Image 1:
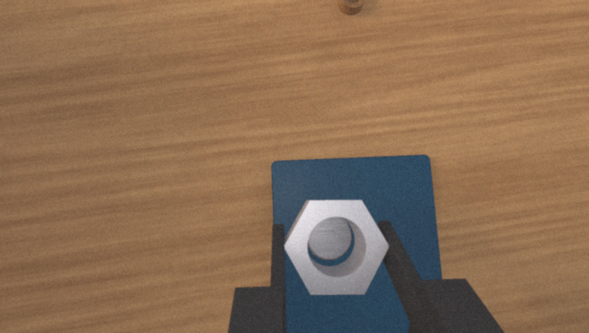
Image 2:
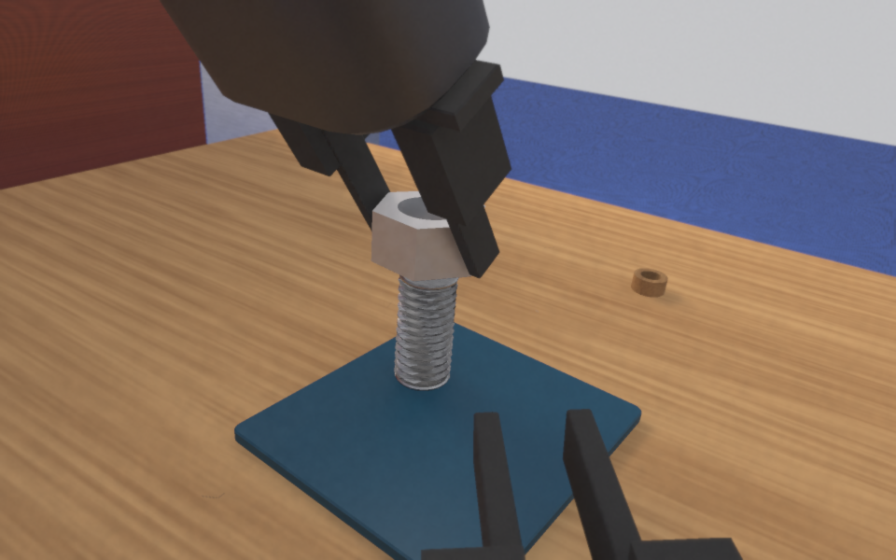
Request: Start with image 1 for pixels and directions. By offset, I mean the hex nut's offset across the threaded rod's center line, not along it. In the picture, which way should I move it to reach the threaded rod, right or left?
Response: right

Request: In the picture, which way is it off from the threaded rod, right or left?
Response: left

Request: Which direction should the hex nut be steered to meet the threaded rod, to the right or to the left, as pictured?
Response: It should be steered to the right.
